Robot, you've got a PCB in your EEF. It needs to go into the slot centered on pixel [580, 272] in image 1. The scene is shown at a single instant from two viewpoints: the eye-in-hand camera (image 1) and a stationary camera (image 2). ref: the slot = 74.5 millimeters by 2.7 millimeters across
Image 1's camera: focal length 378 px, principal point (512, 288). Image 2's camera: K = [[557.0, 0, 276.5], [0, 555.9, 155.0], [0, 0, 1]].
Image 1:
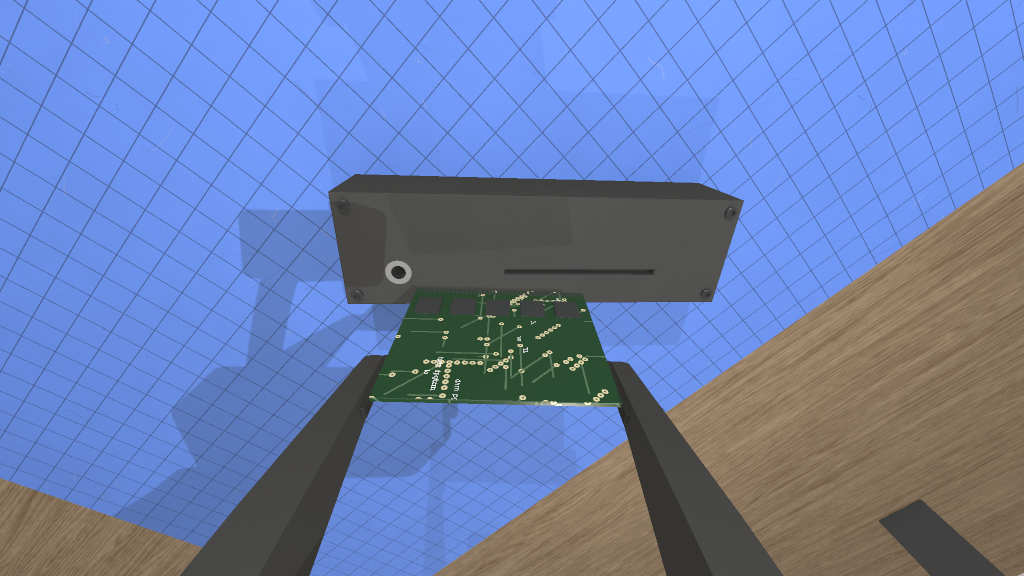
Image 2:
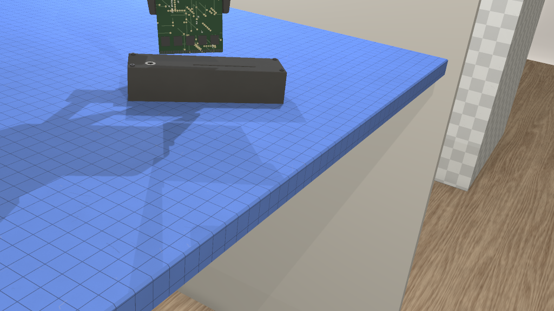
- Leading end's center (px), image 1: (500, 291)
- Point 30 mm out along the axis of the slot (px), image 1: (598, 302)
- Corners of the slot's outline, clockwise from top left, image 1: (505, 270), (653, 270), (652, 275), (505, 275)
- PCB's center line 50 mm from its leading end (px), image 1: (497, 365)
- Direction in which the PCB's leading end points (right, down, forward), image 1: [-0.01, -0.47, 0.88]
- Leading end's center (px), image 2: (191, 53)
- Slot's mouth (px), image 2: (224, 65)
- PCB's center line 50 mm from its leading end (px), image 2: (189, 10)
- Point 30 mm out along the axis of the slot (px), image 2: (226, 41)
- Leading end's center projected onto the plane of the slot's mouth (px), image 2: (191, 65)
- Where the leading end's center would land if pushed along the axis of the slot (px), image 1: (498, 277)
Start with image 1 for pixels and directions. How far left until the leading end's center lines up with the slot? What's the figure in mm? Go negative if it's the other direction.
-38
